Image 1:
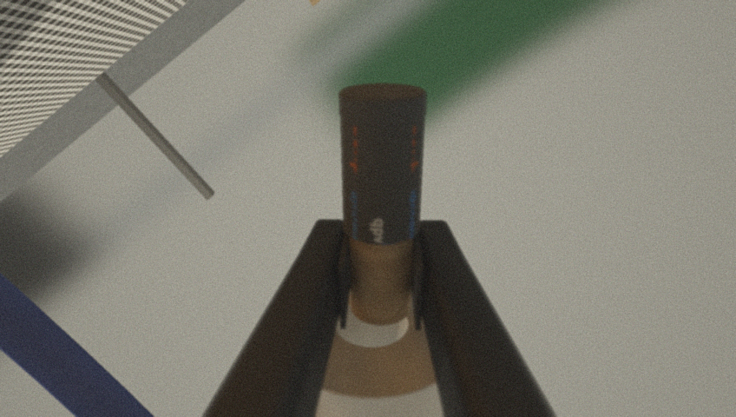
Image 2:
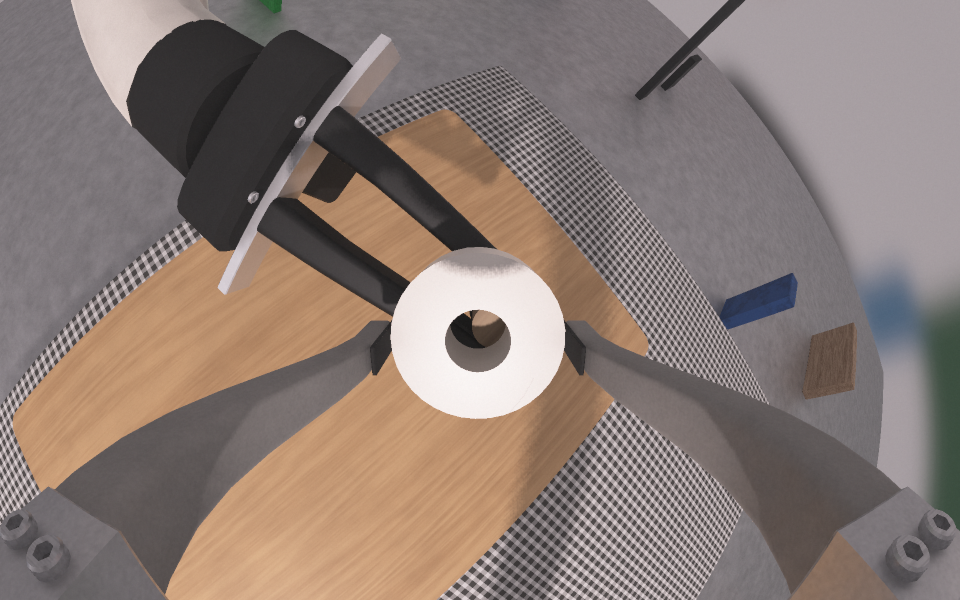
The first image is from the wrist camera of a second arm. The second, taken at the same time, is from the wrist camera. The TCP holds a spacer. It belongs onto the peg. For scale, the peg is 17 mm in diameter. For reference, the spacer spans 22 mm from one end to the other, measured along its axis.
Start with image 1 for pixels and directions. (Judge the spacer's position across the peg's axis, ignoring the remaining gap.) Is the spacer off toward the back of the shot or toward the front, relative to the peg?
Toward the front
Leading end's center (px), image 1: (371, 322)
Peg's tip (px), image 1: (380, 306)
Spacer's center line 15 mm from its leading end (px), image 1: (371, 364)
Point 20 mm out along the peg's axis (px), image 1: (379, 361)
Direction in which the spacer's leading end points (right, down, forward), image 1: [0.00, -0.91, -0.41]
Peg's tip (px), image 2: (495, 326)
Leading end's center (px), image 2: (477, 322)
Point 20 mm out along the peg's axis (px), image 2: (498, 345)
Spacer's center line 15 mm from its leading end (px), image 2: (478, 335)
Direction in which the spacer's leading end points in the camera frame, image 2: [0.00, -0.23, 0.97]
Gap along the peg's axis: 0.8 mm
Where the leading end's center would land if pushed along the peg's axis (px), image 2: (477, 321)
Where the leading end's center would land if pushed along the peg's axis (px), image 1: (371, 320)
